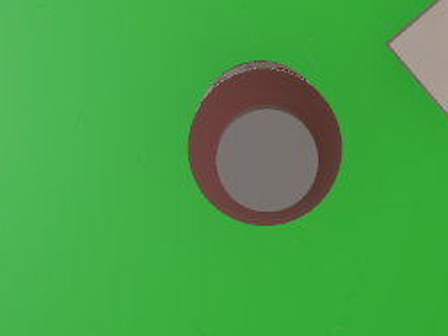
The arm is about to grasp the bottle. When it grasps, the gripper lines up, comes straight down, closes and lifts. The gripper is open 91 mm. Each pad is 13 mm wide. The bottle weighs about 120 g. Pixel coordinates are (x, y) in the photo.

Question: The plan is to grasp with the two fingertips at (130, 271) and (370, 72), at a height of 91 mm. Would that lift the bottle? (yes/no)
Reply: yes
